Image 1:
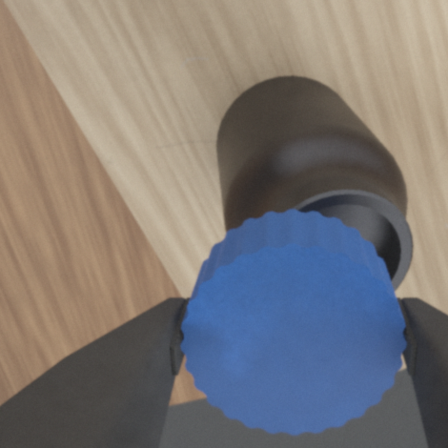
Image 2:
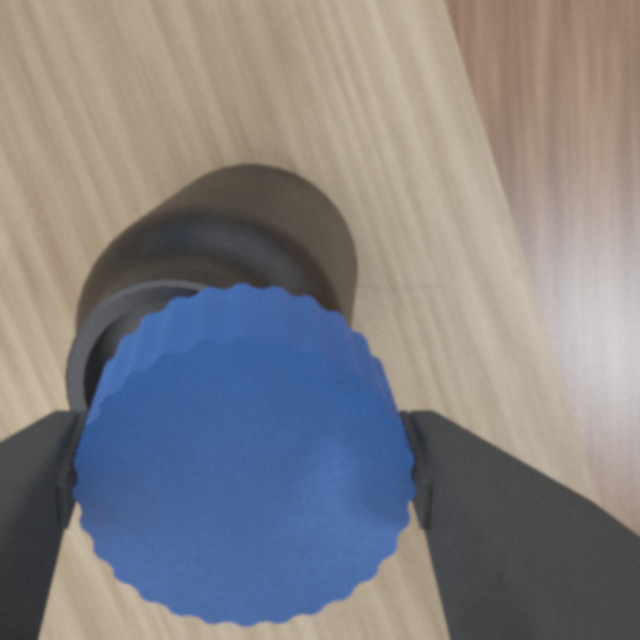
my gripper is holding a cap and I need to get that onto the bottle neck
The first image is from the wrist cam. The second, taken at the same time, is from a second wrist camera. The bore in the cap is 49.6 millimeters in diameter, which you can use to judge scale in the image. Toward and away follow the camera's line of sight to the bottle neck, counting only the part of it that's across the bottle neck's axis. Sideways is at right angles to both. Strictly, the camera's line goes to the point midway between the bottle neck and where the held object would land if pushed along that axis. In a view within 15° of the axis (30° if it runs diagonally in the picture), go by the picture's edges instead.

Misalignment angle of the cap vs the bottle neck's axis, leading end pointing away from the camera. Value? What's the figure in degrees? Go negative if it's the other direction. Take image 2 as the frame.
-1.5

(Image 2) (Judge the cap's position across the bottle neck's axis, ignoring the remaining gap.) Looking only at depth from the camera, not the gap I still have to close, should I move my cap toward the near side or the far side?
Toward the far side.

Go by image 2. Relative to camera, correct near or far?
Far

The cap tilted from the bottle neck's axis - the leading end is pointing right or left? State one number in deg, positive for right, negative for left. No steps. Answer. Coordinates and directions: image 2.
-11.3
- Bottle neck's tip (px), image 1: x=339, y=261
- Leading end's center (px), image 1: x=293, y=300
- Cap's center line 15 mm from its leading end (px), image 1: x=293, y=331
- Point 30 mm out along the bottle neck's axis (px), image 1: x=367, y=326
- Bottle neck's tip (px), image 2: x=175, y=394
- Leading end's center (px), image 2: x=244, y=421
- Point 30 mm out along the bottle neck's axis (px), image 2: x=131, y=467
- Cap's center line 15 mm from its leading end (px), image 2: x=244, y=470
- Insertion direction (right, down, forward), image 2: [0.17, -0.22, 0.96]
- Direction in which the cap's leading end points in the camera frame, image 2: [0.00, -0.33, 0.94]
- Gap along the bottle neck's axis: 0.014 m
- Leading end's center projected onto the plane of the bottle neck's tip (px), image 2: x=255, y=391
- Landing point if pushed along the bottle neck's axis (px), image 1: x=285, y=272

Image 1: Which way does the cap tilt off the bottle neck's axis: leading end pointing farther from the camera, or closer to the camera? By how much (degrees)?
8.7 degrees farther
